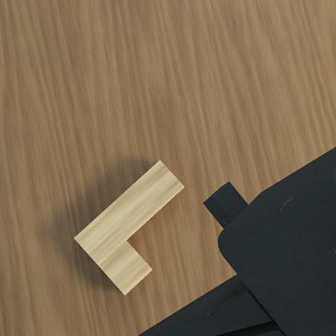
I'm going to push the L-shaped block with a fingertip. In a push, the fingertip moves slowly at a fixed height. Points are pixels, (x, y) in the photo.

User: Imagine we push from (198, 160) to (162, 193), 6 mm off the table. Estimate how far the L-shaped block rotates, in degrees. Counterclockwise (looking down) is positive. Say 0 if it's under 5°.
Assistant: 0
